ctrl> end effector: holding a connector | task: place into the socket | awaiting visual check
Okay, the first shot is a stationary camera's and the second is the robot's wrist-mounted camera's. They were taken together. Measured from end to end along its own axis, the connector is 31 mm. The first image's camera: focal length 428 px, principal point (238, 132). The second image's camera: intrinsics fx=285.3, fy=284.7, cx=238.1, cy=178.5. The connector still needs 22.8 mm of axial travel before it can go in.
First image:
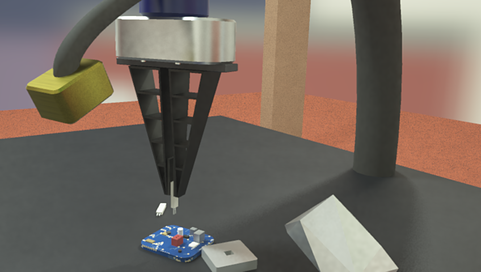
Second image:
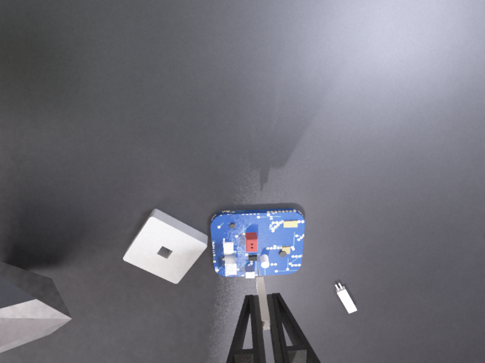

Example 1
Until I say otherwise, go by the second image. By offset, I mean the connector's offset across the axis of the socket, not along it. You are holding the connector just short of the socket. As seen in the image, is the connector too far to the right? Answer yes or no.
Yes
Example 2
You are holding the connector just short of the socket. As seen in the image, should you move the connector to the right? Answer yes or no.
No
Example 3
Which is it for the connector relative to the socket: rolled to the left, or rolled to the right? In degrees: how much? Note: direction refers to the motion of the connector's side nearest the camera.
Hard to tell from this view: somewhere between 41.0° left and 8.0° right. I'd look again from closer, or from another side.
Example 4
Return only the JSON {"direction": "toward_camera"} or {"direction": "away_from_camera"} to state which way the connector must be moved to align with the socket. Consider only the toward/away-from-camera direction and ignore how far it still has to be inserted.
{"direction": "away_from_camera"}
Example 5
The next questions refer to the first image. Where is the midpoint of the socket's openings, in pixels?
(177, 236)
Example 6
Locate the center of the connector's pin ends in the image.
(174, 213)
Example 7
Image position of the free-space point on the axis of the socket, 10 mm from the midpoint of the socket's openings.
(177, 226)
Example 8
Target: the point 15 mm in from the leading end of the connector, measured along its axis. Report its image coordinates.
(174, 198)
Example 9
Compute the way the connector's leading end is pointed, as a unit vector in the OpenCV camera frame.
[-0.03, 0.98, 0.21]
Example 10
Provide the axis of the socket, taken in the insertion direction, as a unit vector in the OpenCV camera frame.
[-0.03, 0.97, 0.22]
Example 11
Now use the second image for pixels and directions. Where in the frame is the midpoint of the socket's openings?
(251, 246)
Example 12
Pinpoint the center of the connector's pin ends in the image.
(258, 271)
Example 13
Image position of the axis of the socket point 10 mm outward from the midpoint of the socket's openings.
(253, 257)
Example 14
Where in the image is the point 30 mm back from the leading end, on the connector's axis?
(265, 324)
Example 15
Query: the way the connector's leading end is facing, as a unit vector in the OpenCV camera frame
[-0.04, -0.44, 0.90]
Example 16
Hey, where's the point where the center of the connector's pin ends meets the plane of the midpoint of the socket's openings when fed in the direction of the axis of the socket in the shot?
(254, 243)
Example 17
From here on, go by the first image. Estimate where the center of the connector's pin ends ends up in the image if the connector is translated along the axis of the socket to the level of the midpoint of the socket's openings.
(174, 236)
